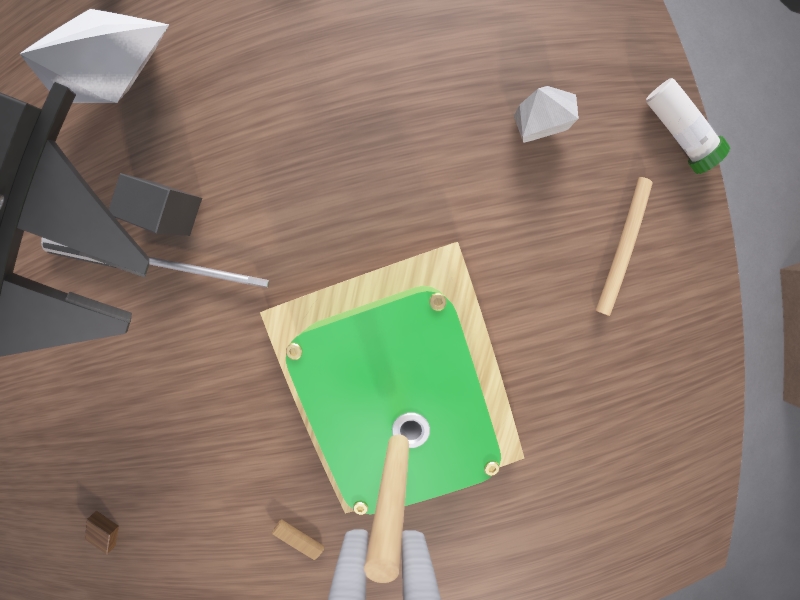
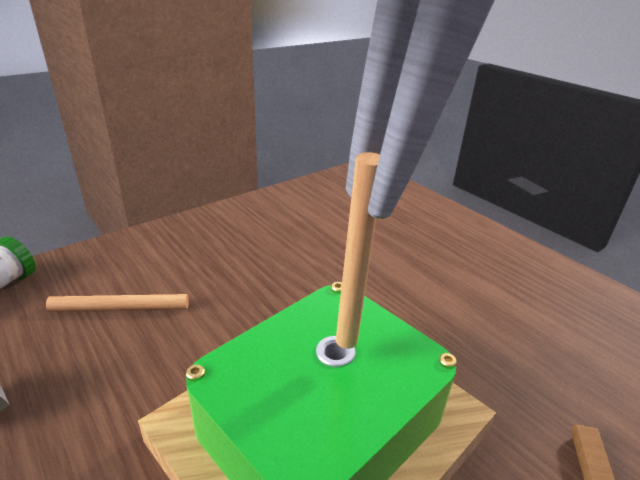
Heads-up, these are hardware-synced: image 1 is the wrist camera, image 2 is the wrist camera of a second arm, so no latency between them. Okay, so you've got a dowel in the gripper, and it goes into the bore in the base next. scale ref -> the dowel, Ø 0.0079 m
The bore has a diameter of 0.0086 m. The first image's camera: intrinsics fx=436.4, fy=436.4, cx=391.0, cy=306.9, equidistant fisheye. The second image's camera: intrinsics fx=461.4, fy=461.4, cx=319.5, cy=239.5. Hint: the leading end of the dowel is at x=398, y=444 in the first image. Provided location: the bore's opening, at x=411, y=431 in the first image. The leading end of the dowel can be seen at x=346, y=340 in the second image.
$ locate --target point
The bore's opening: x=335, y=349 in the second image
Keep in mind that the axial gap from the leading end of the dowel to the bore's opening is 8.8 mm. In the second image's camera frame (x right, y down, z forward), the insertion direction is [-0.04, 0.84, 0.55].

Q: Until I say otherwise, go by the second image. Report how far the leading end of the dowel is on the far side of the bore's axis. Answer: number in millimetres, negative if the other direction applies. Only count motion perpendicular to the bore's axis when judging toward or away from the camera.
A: -3.3
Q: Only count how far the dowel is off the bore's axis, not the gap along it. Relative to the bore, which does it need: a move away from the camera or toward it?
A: away
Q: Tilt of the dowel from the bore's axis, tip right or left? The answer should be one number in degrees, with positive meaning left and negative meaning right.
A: 1
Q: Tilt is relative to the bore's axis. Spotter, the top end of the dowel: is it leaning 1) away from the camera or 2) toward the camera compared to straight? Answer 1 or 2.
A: 2
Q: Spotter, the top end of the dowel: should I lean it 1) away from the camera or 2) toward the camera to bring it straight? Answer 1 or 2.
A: 1
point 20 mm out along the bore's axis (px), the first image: x=412, y=453
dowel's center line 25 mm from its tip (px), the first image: x=394, y=476
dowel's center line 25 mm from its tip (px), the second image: x=353, y=288
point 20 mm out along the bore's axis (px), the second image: x=339, y=309
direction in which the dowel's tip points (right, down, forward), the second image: [-0.06, 0.81, 0.58]
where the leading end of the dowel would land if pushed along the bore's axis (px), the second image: x=345, y=357
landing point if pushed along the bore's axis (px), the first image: x=398, y=434
